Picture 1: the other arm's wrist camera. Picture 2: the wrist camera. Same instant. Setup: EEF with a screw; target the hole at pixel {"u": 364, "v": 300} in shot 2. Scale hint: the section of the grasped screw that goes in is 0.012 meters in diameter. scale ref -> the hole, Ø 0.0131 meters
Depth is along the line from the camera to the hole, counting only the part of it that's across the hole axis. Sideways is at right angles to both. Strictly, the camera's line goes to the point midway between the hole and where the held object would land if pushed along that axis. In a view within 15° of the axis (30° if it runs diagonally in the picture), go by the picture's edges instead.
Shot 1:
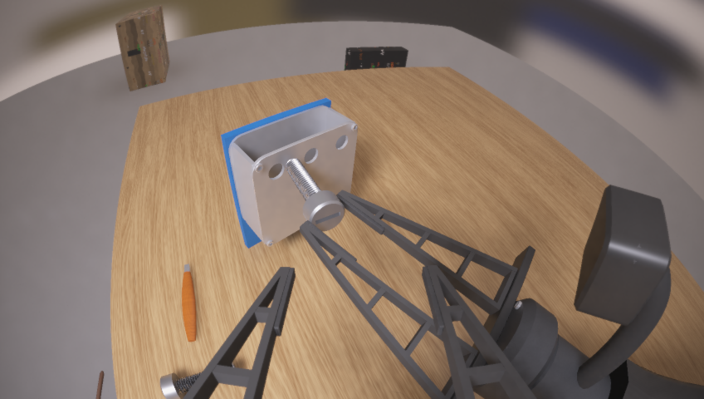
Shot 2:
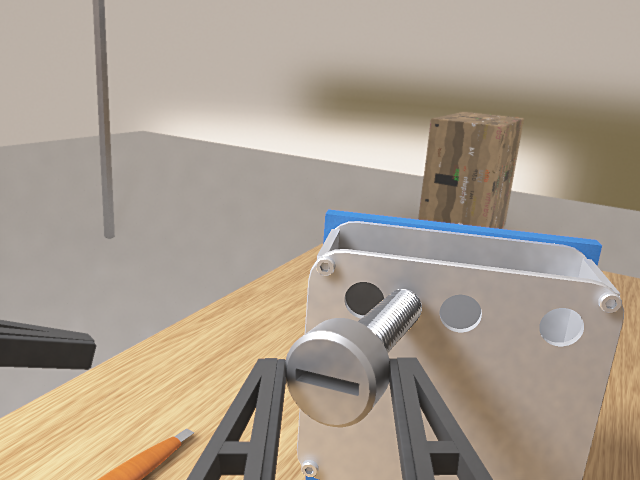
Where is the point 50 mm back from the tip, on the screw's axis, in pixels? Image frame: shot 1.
(321, 207)

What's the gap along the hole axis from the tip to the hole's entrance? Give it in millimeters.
1.7 mm

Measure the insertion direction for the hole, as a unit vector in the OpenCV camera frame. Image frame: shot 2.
[0.17, -0.29, 0.94]

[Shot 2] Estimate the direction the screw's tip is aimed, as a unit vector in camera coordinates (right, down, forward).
[0.42, -0.17, 0.89]

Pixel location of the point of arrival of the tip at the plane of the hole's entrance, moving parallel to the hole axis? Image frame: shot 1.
(291, 163)

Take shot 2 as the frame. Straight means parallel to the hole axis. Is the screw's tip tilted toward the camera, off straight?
No.

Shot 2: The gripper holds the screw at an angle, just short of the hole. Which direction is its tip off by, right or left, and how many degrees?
Right, 16 degrees

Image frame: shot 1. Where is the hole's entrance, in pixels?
(276, 171)

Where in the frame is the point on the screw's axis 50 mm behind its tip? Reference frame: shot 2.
(343, 365)

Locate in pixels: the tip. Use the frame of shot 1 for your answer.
(293, 165)

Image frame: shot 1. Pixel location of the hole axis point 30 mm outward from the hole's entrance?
(301, 194)

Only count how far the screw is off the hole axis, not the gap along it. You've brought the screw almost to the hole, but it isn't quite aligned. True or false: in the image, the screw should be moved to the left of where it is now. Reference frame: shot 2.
True

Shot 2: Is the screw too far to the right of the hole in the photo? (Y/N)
Y

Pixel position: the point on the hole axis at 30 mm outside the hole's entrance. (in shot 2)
(353, 343)

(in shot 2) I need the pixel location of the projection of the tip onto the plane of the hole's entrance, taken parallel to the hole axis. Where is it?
(404, 304)

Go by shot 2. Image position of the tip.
(404, 306)

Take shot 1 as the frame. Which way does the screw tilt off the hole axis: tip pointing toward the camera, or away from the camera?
away

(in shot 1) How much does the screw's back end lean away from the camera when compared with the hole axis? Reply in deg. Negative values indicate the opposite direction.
-13
